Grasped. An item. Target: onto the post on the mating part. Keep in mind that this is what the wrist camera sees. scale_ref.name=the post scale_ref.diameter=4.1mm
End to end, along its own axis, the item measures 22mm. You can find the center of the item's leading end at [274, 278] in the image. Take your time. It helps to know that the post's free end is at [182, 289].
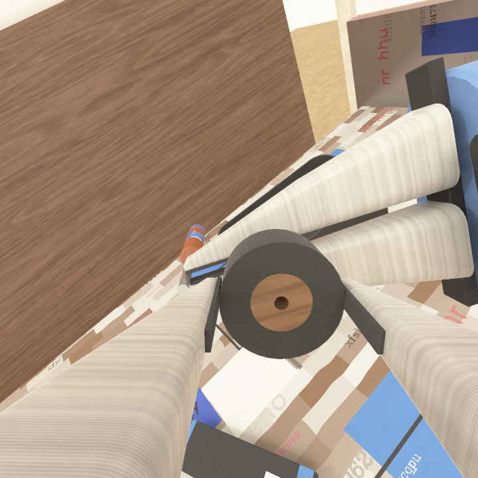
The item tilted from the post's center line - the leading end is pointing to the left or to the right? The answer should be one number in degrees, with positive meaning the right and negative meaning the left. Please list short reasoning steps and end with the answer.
Leading end at [274, 278]
20 mm back along its center line: [280, 301]
If it were straight, that would be at [288, 300]
The difference has a component of 7.2 px to the left
At about 3.28 px/mm, that's 7.2 / 3.28 = 2.2 mm
Its back end leans asin(2.2 / 20) = 6° that way, so its leading end points to the right
Final answer: 6
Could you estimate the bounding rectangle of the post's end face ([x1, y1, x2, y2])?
[177, 284, 188, 294]
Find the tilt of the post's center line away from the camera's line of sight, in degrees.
21 degrees
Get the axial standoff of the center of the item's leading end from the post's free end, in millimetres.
2.1 mm
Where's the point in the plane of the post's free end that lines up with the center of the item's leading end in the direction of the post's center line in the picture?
[273, 276]
